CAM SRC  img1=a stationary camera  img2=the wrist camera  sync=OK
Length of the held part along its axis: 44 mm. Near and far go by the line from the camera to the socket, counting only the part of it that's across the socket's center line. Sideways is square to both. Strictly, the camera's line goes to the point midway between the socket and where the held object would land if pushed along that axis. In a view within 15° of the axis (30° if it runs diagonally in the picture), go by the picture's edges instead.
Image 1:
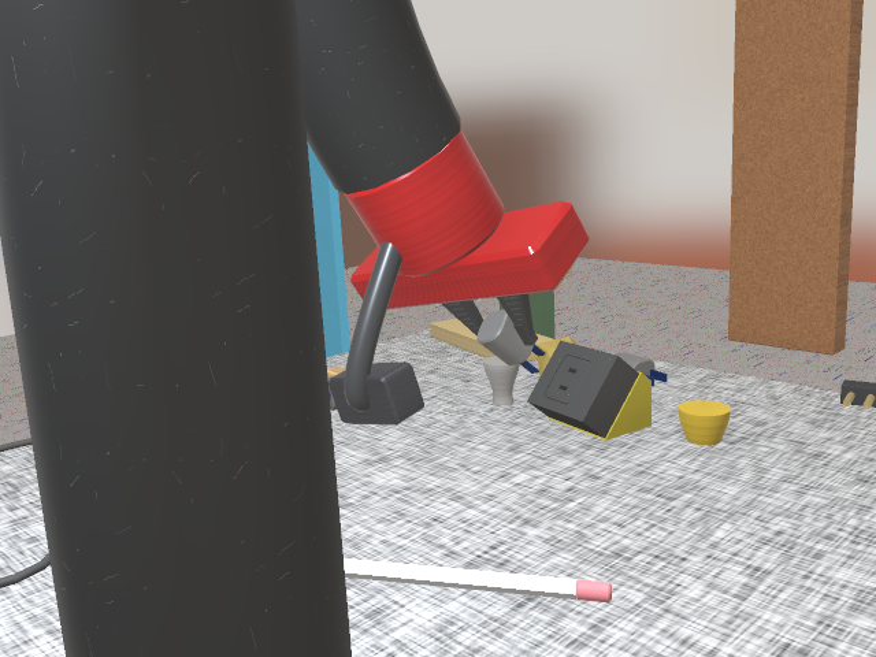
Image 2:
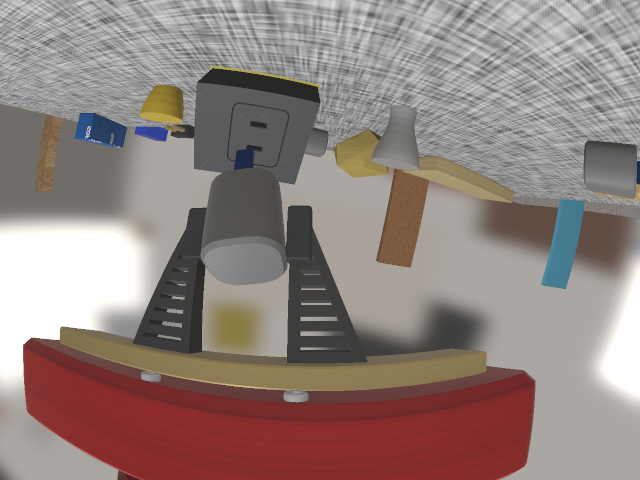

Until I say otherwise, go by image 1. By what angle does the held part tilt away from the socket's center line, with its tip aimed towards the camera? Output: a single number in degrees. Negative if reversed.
7
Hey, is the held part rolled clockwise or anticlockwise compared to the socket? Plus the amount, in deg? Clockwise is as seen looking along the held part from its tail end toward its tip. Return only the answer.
17 degrees anticlockwise
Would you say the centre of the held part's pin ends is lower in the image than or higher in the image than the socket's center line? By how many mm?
3 mm lower
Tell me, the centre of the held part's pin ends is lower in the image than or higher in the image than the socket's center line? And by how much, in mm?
3 mm lower
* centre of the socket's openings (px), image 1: [567, 379]
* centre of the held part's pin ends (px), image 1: [539, 363]
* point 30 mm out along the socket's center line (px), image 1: [538, 356]
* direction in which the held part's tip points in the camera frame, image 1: [0.71, 0.54, 0.45]
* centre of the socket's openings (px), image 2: [256, 136]
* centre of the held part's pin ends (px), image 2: [248, 163]
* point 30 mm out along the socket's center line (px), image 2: [246, 175]
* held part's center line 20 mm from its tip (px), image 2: [246, 202]
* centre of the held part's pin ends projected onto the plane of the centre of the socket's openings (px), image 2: [257, 130]
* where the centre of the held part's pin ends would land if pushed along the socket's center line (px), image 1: [565, 383]
